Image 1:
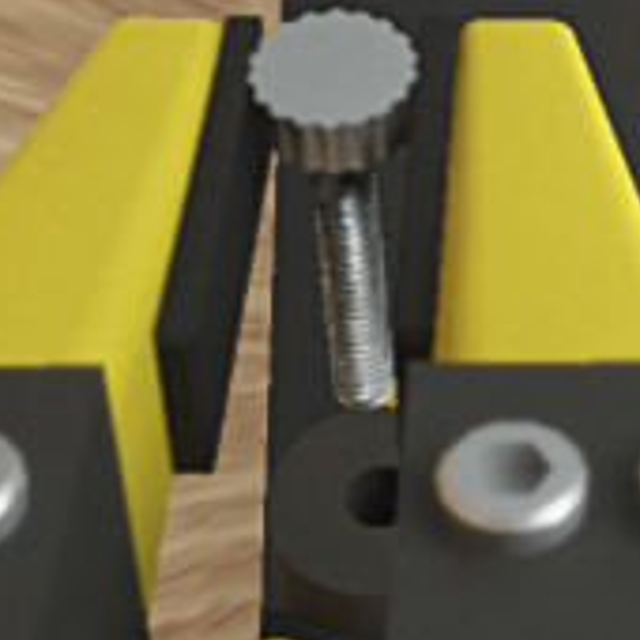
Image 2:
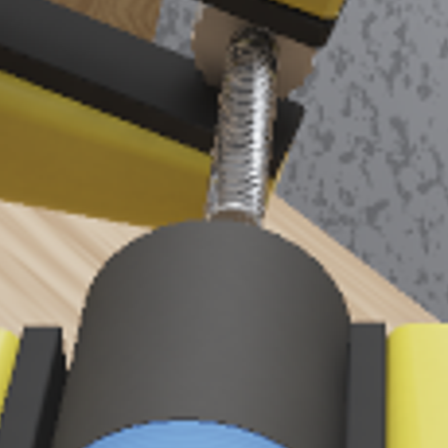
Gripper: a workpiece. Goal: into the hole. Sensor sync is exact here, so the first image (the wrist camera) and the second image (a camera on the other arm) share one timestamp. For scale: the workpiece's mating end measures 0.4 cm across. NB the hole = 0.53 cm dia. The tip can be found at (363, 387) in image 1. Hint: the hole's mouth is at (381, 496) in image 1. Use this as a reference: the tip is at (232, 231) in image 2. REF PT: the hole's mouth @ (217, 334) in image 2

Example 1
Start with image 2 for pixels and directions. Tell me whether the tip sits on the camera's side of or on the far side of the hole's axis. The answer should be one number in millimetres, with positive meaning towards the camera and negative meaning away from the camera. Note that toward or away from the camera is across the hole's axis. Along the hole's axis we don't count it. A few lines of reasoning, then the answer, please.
Image 2: tip at (232, 231), hole at (217, 334)
Image 1: tip at (363, 387), hole at (381, 496)
Let g be the gap along the axis, d the offset away from image 2's camera, and s the offset to the right in image 2
s ≈ 0.1 mm
In image 2 it looks 6.8 mm out along the axis: 0.56 g - 0.83 d = 6.8
In image 1 it looks 7.4 mm out along the axis: 0.56 g + 0.27 d + 0.79 s = 7.4
Solving: g = 12.8 mm, d = 0.5 mm
Answer: -0.5
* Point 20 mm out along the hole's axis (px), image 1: (364, 325)
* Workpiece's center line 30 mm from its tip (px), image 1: (333, 76)
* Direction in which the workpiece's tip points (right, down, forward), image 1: [-0.07, 0.70, 0.71]
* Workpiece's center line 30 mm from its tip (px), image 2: (256, 30)
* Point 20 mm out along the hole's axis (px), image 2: (237, 171)
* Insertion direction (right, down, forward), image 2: [0.08, 0.58, -0.81]
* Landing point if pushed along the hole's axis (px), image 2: (218, 341)
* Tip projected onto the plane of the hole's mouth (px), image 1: (374, 494)
